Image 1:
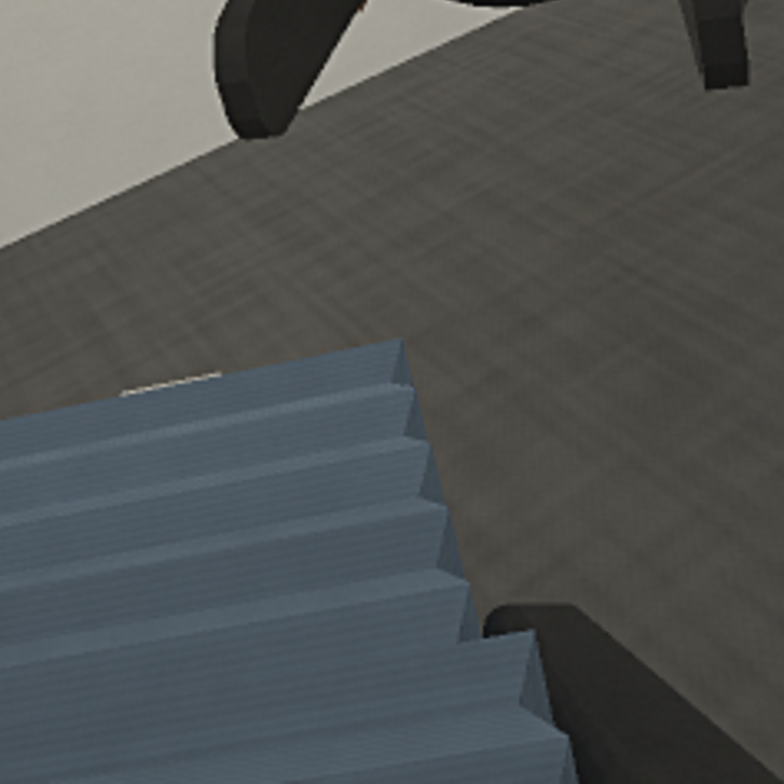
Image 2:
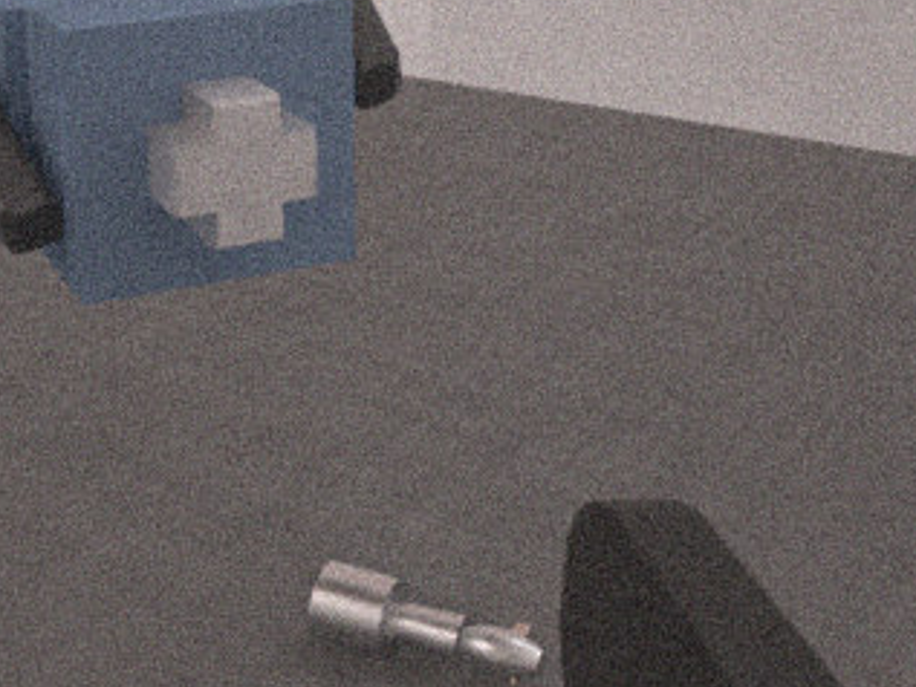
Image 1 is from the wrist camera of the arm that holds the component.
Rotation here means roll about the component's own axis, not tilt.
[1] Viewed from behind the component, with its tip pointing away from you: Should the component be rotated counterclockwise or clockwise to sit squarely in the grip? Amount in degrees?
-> Clockwise, 14.7°
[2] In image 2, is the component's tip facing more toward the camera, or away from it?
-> Toward
